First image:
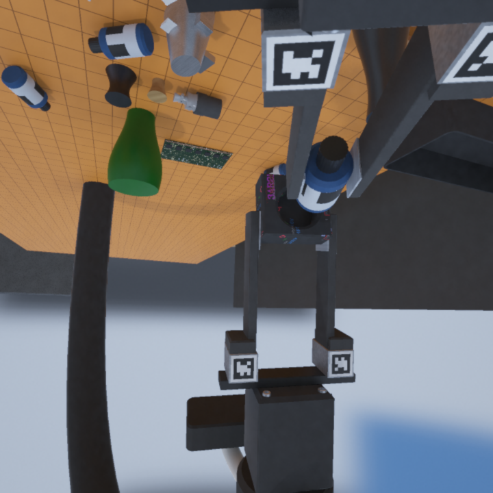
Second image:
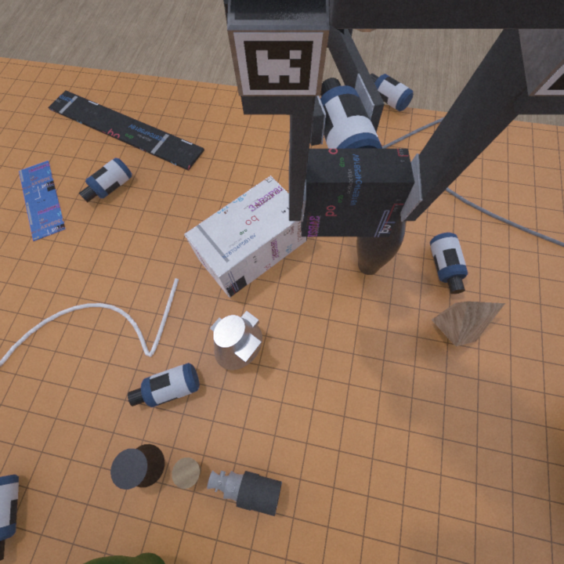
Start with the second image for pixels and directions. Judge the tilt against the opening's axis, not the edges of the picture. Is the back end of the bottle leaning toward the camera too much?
Yes
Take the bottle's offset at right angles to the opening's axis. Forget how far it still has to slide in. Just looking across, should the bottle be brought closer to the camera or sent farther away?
closer
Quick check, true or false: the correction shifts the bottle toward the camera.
True
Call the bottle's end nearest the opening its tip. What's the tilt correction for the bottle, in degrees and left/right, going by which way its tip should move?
13° left
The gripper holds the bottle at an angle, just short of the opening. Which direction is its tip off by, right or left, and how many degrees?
Right, 13 degrees
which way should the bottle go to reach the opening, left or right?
left
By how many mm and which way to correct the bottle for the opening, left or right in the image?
4.8 mm left
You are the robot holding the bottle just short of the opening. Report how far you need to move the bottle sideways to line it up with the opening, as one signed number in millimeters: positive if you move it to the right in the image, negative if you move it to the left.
-4.8 mm
